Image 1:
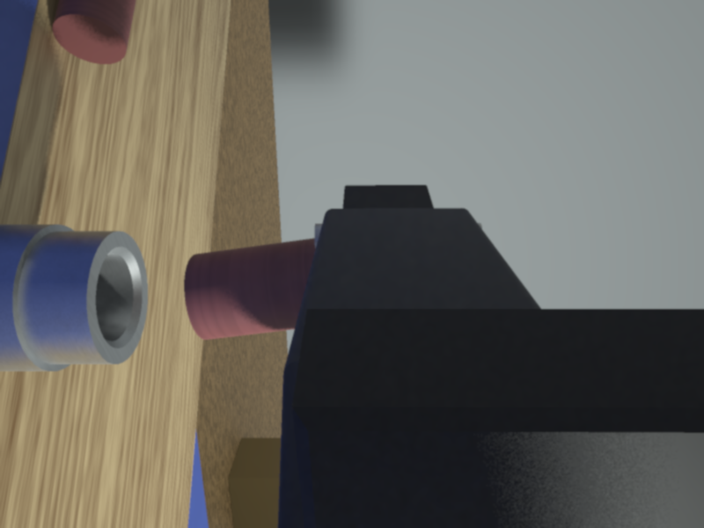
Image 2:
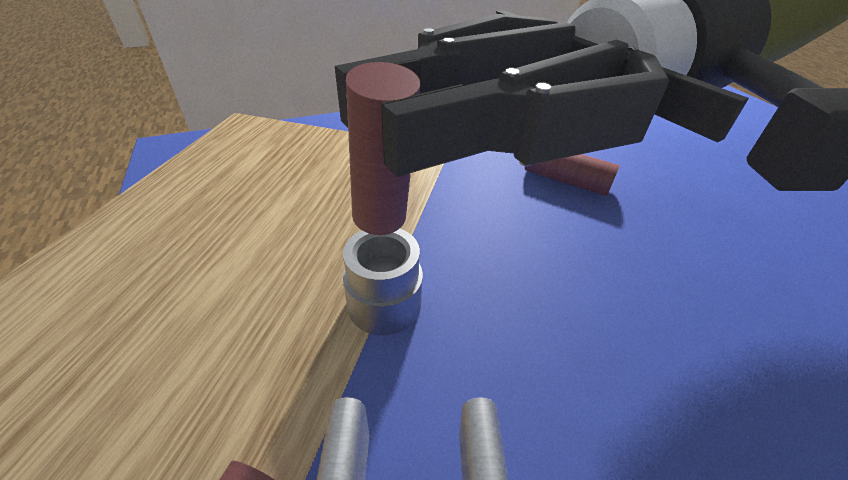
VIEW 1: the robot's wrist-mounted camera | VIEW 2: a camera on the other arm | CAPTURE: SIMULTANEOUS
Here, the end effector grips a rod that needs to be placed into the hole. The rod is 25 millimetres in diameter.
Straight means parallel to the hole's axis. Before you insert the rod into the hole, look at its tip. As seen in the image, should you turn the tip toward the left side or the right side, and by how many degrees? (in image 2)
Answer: The right side, 3.4 degrees
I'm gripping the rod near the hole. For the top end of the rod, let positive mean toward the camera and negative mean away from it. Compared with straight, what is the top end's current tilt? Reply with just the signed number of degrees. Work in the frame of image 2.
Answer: 7.5
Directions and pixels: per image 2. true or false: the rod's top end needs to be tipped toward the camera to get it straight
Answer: false
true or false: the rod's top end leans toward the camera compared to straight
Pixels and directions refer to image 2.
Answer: true
